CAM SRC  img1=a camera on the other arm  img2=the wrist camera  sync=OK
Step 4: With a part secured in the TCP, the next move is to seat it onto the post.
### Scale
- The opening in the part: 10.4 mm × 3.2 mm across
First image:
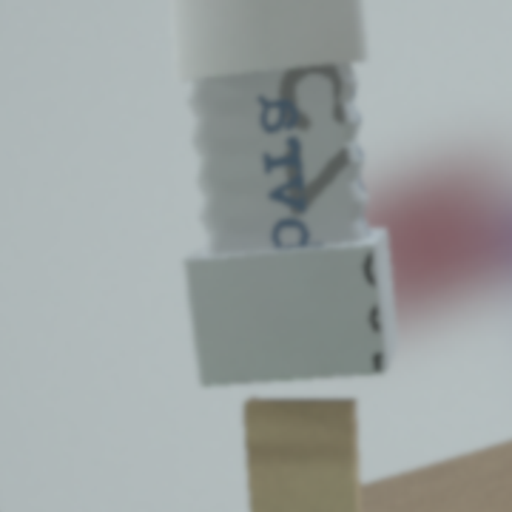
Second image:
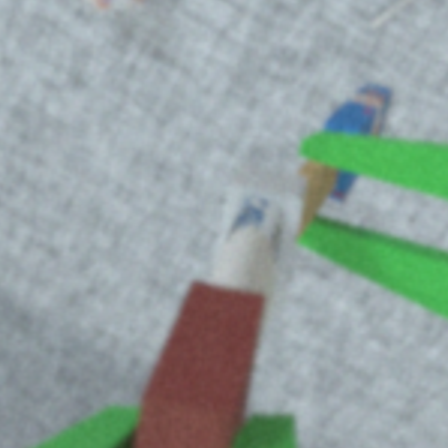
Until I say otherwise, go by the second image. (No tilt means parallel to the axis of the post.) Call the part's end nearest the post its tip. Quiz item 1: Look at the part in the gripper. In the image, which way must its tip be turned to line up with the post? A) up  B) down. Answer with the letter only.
B

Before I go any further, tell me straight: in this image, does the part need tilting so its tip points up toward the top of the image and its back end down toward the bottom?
No

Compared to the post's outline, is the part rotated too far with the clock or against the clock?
against

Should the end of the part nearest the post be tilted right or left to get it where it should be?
right

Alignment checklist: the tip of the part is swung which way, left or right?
left

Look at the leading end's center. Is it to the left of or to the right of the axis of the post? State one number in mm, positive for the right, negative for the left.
-2

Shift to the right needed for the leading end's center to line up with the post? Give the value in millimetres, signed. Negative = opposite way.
+2

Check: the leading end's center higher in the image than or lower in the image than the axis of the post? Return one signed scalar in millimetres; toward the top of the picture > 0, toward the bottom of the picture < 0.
0
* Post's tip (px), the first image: (299, 400)
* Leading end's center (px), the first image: (301, 366)
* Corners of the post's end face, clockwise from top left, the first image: (242, 402), (250, 397), (356, 397), (351, 403)
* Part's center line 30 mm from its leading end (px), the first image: (267, 31)
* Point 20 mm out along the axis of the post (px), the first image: (292, 173)
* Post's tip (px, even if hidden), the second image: (281, 225)
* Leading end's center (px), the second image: (263, 227)
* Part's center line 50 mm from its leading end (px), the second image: (214, 377)
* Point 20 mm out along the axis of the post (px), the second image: (253, 260)
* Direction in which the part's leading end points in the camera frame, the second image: [-0.08, -0.16, 0.98]
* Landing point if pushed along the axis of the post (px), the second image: (267, 223)
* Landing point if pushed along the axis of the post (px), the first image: (302, 396)

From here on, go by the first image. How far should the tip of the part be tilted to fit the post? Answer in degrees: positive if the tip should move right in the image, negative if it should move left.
-5°

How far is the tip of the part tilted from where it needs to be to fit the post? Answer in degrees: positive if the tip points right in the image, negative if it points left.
+5°
